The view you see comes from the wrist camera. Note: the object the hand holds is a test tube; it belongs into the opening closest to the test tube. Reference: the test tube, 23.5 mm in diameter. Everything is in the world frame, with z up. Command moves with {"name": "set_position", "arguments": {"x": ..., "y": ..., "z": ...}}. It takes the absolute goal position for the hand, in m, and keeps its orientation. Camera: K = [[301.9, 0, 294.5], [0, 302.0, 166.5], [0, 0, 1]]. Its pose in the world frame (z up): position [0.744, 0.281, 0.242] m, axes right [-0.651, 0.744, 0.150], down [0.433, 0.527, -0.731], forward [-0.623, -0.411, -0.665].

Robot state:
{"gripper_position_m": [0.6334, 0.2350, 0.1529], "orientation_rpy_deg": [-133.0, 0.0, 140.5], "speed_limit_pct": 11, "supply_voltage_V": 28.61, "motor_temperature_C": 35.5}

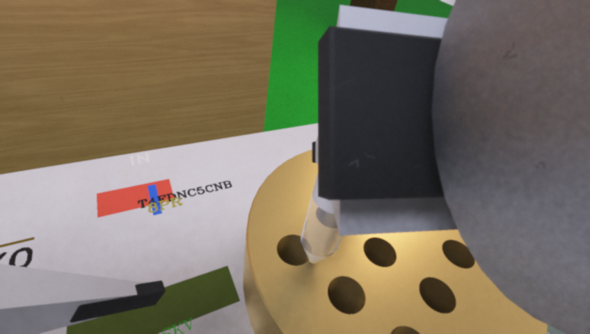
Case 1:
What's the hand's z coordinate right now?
0.1529 m
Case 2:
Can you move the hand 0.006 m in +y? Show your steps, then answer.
Now at [0.6334, 0.2350, 0.1529]
Move by [0.0000, 0.0060, 0.0000]
x: 0.6334 + 0.0000 = 0.6334
y: 0.2350 + 0.0060 = 0.2410
z: 0.1529 + 0.0000 = 0.1529
=> {"name": "set_position", "arguments": {"x": 0.6334, "y": 0.2410, "z": 0.1529}}
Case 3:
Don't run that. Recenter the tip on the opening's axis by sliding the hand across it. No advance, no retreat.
{"name": "set_position", "arguments": {"x": 0.6353, "y": 0.2204, "z": 0.1529}}
